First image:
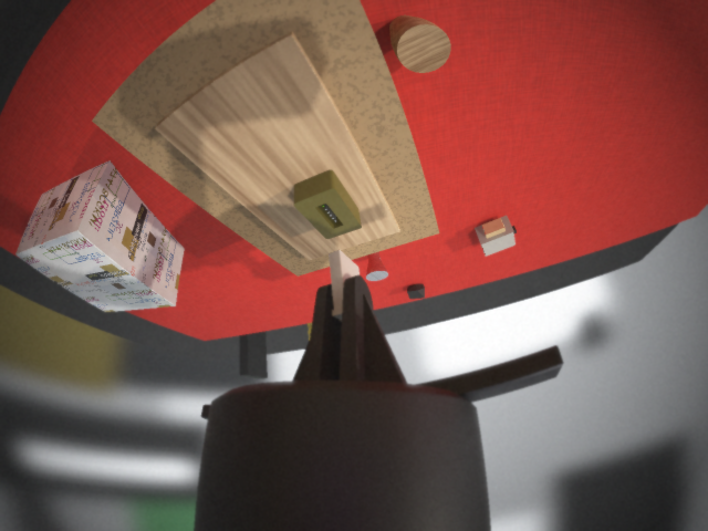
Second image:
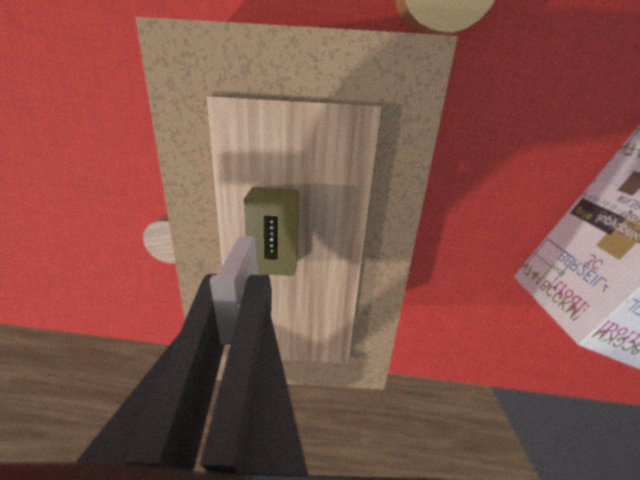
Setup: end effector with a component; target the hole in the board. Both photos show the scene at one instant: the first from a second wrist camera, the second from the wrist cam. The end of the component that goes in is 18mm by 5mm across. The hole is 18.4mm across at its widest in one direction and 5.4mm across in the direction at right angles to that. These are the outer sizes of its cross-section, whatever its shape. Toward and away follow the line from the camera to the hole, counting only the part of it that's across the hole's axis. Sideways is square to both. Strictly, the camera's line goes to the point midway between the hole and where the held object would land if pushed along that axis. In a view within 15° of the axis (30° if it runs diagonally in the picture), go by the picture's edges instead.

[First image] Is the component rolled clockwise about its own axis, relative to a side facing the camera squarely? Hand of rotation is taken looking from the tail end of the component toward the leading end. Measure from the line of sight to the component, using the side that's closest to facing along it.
No
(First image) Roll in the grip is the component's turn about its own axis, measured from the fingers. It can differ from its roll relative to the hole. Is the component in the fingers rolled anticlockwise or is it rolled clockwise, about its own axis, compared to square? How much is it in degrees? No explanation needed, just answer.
0°
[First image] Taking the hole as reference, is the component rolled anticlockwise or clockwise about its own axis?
Anticlockwise
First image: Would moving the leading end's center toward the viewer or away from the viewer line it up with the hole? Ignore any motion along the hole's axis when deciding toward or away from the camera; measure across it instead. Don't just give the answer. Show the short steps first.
The first image: leading end at x=344, y=260, hole at x=329, y=216
The second image: leading end at x=249, y=262, hole at x=270, y=238
Let g be the gap along the axis, d the offset away from the first image's camera, and s the offset to the right in the first image
s ≈ 4.0 mm
In the first image it looks 18.1 mm out along the axis: 0.79 g + 0.61 d - 0.01 s = 18.1
In the second image it looks 9.1 mm out along the axis: 0.46 g - 0.89 d - 0.06 s = 9.1
Solving: g = 22.2 mm, d = 1.0 mm
Answer: Toward
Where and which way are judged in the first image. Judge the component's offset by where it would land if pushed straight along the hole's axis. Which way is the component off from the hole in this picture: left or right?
right
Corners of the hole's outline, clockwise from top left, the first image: x=314, y=207, x=326, y=203, x=343, y=225, x=333, y=228
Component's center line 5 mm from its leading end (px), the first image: x=345, y=271
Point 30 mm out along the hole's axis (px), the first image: x=336, y=277
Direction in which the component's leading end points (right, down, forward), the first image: [-0.12, -0.88, 0.46]
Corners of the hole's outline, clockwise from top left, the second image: x=263, y=215, x=278, y=216, x=278, y=260, x=264, y=259
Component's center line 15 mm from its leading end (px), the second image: x=237, y=289
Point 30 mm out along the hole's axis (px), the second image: x=255, y=282
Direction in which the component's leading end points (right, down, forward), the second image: [0.02, -0.45, 0.89]
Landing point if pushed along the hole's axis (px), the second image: x=261, y=232
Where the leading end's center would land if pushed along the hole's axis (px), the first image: x=339, y=217
